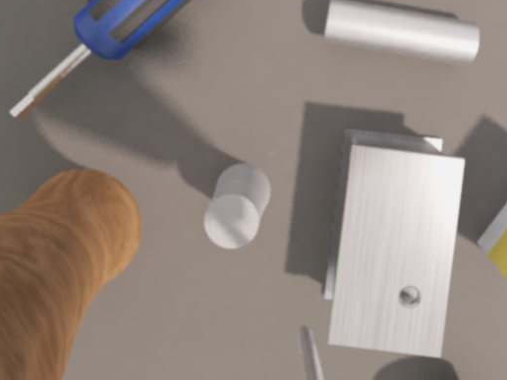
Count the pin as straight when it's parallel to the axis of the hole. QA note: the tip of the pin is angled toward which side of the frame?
Left

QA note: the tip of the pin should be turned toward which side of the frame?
Right

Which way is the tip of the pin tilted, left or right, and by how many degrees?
Left, 7.6 degrees

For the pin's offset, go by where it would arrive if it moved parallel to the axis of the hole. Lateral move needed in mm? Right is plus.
35 mm

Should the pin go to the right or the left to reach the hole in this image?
The right

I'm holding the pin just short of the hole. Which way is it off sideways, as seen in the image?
Left.

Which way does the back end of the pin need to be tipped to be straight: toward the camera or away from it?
The back end needs to be tipped away from the camera.
